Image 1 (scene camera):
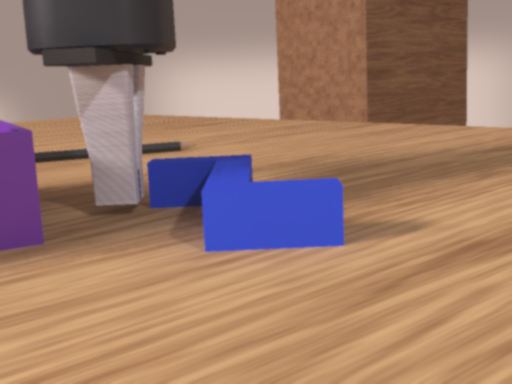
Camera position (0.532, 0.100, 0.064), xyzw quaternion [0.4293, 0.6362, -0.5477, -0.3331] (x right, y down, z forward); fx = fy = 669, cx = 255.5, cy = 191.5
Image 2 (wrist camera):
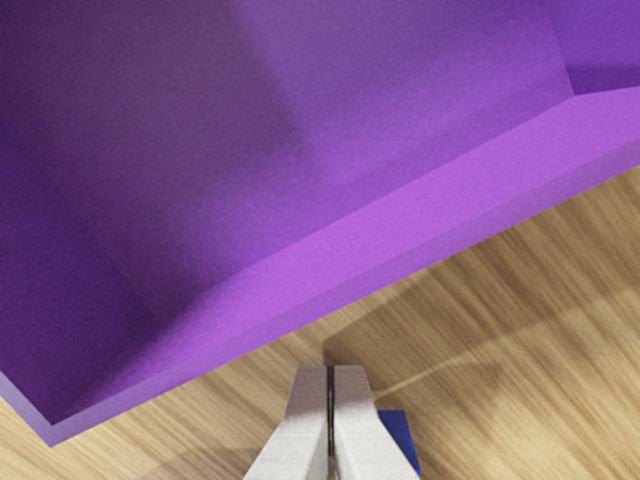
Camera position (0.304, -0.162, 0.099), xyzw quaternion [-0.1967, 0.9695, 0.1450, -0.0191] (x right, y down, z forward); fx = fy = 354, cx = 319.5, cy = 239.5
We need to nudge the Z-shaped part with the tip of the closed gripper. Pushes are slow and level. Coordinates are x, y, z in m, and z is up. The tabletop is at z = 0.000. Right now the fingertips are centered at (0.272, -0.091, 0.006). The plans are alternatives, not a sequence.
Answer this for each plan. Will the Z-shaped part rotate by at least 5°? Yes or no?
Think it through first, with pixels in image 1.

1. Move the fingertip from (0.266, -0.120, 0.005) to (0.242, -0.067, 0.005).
Center of mass: (232, 195)
Path: (80, 198) to (194, 193)
Looking along the push, its line passes 0.044 m left of the center of mass.
Pushing on the left turns it clockwise.
Answer: Yes

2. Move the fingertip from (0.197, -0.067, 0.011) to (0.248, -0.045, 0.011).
Center of mass: (232, 195)
Path: (233, 167) to (228, 184)
Looking along the push, its line passes 0.003 m right of the center of mass.
That leaves almost no lever to turn it.
Answer: No

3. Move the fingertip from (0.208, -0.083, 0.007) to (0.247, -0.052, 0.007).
Center of mass: (232, 195)
Path: (200, 177) to (217, 191)
The line of the push goes through the center of mass.
That leaves almost no lever to turn it.
Answer: No

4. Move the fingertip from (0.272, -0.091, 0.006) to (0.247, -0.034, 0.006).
Center of mass: (232, 195)
Path: (120, 200) to (250, 194)
Looking along the push, its line passes 0.026 m left of the center of mass.
Pushing on the left turns it clockwise.
Answer: Yes

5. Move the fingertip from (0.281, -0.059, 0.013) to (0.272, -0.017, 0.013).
Center of mass: (232, 195)
Path: (167, 191) to (261, 190)
The line of the push goes through the center of mass.
That leaves almost no lever to turn it.
Answer: No
